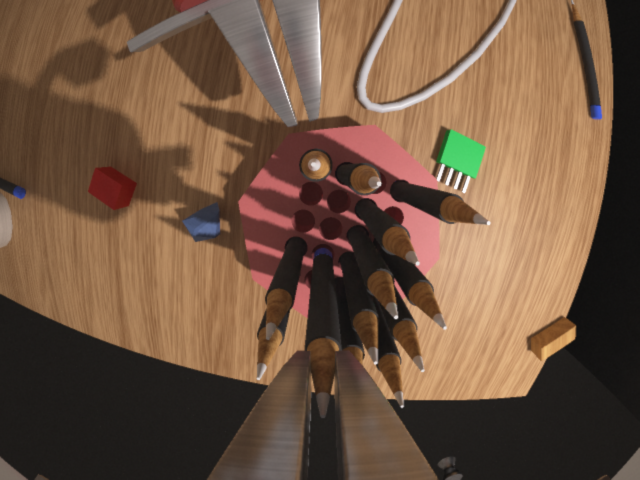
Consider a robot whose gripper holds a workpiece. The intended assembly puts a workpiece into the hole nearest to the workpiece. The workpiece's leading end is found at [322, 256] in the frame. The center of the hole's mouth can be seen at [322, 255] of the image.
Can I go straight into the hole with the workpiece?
Yes. It's lined up and straight, so slide it straight in.
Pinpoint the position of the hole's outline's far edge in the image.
[323, 265]
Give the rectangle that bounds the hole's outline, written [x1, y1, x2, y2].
[311, 243, 334, 265]
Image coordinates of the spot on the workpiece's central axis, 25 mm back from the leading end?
[322, 269]
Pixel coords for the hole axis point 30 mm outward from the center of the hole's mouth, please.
[323, 269]
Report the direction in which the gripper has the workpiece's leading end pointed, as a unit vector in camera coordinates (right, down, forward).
[0.01, -0.28, 0.96]
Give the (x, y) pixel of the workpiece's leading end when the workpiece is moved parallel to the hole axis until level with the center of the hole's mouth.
[322, 253]
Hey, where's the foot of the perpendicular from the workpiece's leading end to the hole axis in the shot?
[323, 257]
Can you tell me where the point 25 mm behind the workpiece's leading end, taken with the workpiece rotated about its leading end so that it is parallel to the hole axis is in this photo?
[322, 269]
